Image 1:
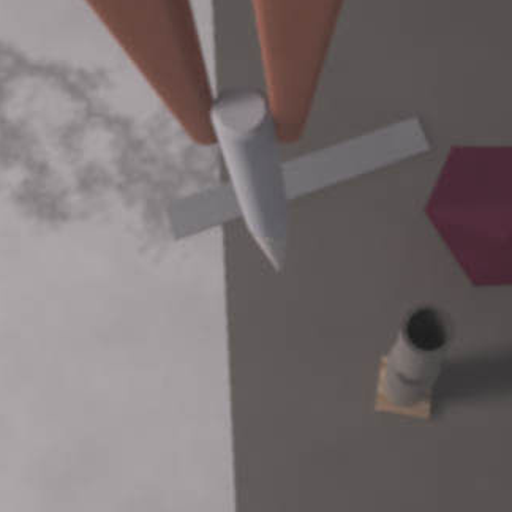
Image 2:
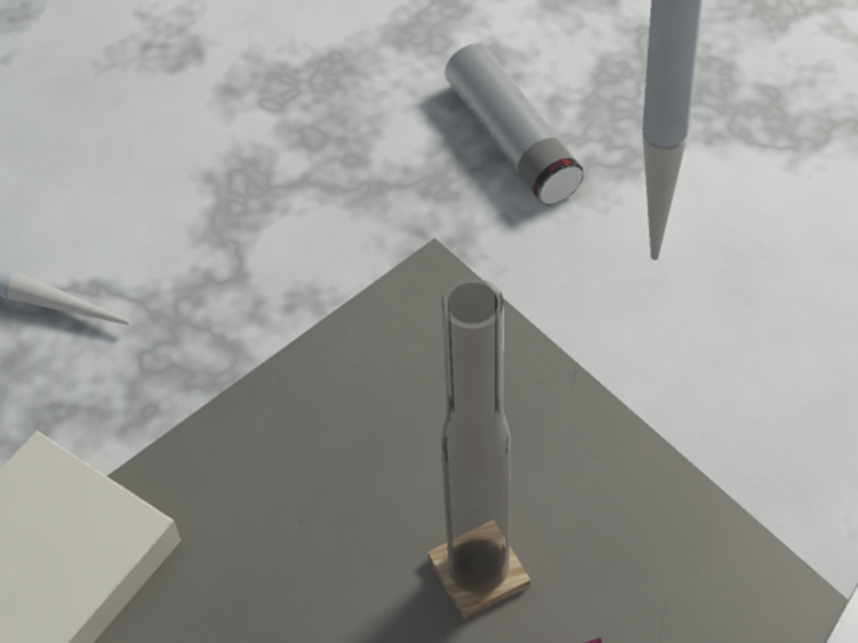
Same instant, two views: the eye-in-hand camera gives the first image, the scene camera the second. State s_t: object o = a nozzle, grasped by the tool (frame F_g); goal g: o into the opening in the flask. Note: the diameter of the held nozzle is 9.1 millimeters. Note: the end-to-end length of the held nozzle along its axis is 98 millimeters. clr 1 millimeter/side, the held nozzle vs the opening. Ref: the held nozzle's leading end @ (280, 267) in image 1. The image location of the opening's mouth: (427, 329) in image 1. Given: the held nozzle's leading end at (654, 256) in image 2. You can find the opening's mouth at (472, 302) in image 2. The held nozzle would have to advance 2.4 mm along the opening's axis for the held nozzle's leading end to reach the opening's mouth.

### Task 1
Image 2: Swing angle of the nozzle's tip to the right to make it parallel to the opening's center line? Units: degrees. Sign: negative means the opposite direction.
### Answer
-2

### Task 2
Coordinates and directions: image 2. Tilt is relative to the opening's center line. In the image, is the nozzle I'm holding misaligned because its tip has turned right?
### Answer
Yes

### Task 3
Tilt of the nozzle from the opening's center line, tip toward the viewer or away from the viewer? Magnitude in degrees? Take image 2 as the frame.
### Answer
1° away

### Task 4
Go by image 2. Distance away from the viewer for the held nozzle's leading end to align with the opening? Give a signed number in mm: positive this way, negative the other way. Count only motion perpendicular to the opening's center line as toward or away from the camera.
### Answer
-13.6

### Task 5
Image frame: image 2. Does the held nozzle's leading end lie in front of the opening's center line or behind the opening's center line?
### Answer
behind
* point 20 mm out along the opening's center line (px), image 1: (433, 314)
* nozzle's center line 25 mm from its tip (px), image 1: (273, 241)
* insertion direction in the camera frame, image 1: [0.01, 0.30, 0.95]
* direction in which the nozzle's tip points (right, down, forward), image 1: [-0.03, 0.30, 0.95]
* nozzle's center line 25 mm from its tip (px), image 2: (660, 186)
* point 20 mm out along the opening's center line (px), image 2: (471, 247)
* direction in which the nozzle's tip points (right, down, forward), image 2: [0.07, 0.55, 0.83]
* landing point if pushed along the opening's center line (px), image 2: (653, 263)
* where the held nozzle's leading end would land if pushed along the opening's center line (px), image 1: (280, 269)

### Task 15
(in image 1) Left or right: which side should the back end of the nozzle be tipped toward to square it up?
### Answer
Left
